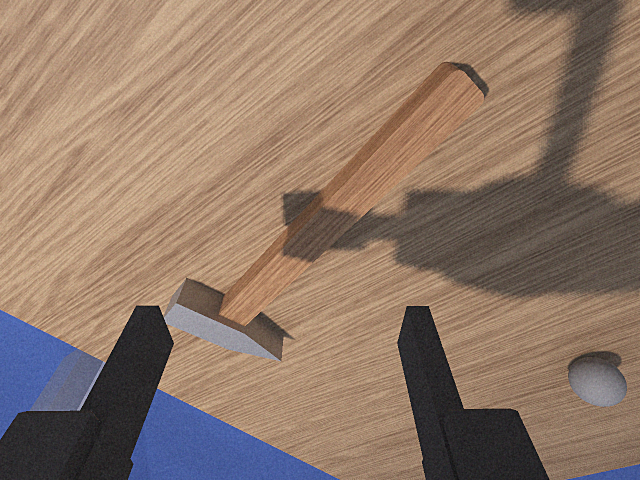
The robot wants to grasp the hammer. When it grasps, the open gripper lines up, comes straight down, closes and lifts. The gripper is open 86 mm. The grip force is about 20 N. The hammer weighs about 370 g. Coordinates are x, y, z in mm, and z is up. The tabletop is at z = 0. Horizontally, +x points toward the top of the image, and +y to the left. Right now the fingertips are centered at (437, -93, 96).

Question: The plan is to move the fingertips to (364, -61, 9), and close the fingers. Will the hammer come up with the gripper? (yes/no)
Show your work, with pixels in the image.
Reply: Open fingertips: (192, 290) and (316, 290)
Their height above the table: 9 mm
Way in: a finger hits the hammer at (174, 304).
Answer: no

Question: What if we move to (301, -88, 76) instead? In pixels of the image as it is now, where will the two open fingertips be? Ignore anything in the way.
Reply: (226, 431) and (358, 431)

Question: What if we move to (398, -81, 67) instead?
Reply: (184, 326) and (356, 326)

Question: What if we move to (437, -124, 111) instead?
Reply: (245, 360) and (502, 360)

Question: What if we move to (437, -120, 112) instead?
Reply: (234, 362) and (492, 361)
